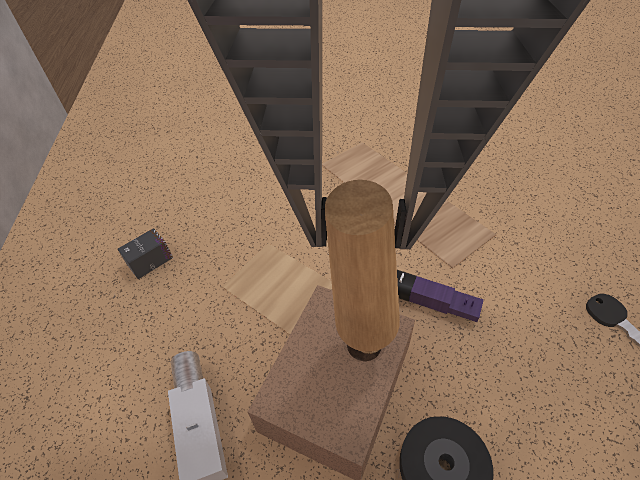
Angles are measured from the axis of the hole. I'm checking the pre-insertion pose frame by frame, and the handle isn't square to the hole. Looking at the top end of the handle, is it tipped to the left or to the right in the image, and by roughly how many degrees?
To the left, about 3.1°
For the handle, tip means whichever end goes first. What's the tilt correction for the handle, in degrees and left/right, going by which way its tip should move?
3.1° left
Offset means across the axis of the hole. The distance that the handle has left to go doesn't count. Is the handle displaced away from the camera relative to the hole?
No
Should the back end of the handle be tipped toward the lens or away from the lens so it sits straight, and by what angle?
Away from the lens, 9.9°
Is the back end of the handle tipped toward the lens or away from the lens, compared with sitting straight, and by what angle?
Toward the lens, 9.9°
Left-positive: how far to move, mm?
1.9 mm
